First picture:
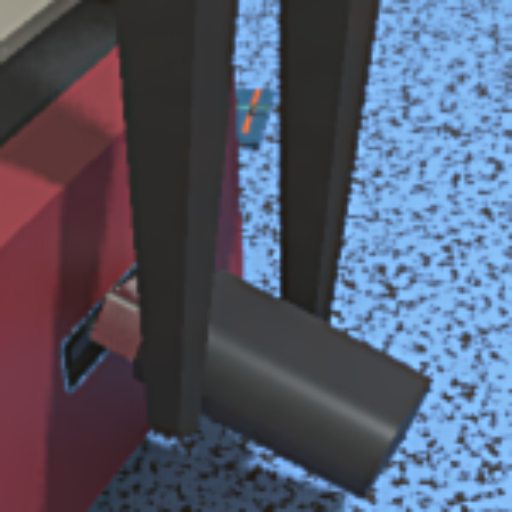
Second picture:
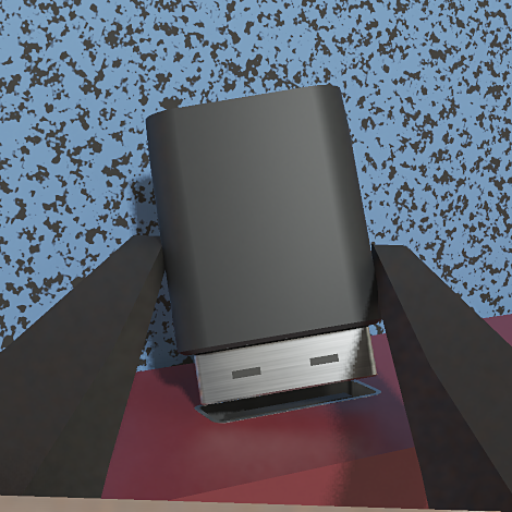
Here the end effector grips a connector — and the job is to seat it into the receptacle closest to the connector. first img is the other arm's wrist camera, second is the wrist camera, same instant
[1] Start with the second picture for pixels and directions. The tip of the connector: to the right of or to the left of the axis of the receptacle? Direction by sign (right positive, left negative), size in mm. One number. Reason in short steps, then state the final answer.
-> Tip at [289, 389], receptacle at [289, 399]
Gap along the axis ≈ 2.6 mm
Pushed straight in, it lands at [290, 407]
Its miss has a component of 0.5 px right
Scale that way ≈ 6.76 px/mm
Offset = 0.5 / 6.76 = 0.1 mm
So: 0.1
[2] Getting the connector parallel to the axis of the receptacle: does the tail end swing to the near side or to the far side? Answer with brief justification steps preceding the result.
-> If it were straight, the connector would be seen about 74° from end-on
It's seen about 88° from end-on
Its tail end leans 88 - 74 = 14° to the far side, so its tip points to the near side
So: Near side
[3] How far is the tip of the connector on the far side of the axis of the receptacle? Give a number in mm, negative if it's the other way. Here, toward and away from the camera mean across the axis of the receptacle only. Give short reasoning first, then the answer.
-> The second picture: tip at [289, 389], receptacle at [289, 399]
The first picture: tip at [133, 296], receptacle at [114, 315]
Let g be the gap along the axis, d the offset away from the second picture's camera, and s the offset to the right in the second picture
s ≈ 0.1 mm
In the second picture it looks 1.4 mm out along the axis: 0.96 g + 0.29 d = 1.4
In the first picture it looks -3.4 mm across the axis (down is positive): 0.95 d + 0.3 s = -3.4
Solving: g = 2.5 mm, d = -3.6 mm
So: -3.6
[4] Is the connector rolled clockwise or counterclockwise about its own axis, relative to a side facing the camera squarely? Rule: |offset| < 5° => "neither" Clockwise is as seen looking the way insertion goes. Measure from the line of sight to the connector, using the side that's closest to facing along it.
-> neither
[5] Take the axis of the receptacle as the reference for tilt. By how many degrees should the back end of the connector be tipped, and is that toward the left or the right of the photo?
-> 8°, toward the right.
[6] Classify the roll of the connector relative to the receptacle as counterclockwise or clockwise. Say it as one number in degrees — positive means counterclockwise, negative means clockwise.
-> -26
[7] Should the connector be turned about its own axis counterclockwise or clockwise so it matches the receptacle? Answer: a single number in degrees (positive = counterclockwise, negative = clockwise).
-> 26
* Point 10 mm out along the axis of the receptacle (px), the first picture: [174, 333]
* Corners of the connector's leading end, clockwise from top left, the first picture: [107, 291], [174, 256], [156, 300], [87, 340]
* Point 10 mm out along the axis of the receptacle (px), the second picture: [287, 334]
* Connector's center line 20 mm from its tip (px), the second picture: [267, 254]
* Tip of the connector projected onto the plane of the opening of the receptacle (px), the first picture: [117, 291]
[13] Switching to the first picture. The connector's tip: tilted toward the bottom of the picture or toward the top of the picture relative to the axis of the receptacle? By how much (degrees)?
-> 11° up
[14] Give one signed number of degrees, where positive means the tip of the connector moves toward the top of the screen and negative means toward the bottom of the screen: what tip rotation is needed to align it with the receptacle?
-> -11
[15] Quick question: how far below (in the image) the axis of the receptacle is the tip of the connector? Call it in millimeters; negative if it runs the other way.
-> -3.4
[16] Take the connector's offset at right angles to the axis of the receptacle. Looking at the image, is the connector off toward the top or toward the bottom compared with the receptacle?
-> It's off toward the top of the image.
